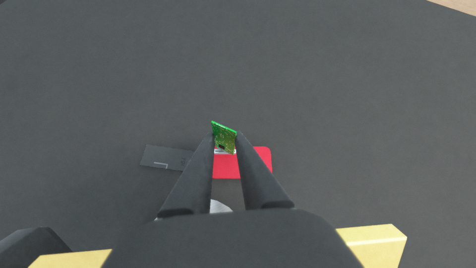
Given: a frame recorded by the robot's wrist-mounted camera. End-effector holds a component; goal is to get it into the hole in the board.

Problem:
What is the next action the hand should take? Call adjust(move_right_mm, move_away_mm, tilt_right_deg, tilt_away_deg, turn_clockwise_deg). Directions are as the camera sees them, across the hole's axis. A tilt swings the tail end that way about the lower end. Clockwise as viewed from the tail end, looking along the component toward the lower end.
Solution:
adjust(0.1, 0.2, 0, 0, -25)
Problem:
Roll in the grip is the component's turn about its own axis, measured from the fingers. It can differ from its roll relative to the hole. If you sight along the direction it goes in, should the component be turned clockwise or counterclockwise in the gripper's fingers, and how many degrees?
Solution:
Counterclockwise, 28.6 degrees
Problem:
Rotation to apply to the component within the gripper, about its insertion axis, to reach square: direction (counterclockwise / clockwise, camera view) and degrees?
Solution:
counterclockwise, 28.6°
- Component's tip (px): (224, 150)
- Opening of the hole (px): (224, 151)
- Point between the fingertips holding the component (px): (224, 137)
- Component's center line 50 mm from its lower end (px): (224, 135)
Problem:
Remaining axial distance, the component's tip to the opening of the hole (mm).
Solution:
Can't tell exactly from this far: probably 0 to 14 mm. A closer look would settle it.
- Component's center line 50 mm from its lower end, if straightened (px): (224, 135)
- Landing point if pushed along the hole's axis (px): (224, 151)
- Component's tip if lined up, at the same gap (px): (224, 150)
